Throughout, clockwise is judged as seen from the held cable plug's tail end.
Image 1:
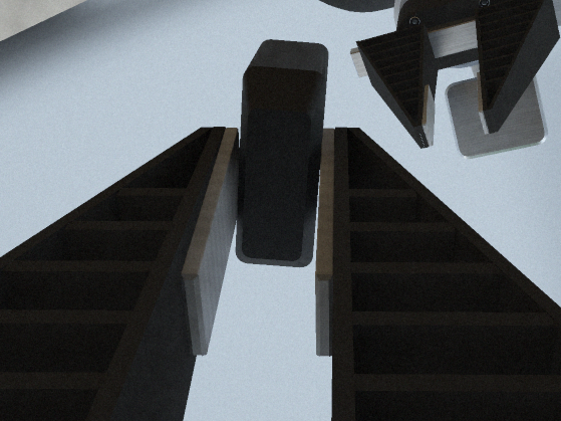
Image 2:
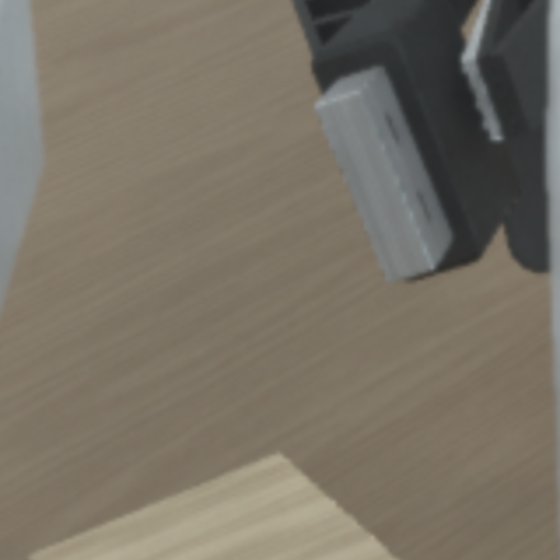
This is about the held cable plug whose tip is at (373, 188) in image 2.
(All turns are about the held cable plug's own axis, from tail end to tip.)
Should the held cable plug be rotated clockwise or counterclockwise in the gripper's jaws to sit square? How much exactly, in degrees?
4° counterclockwise
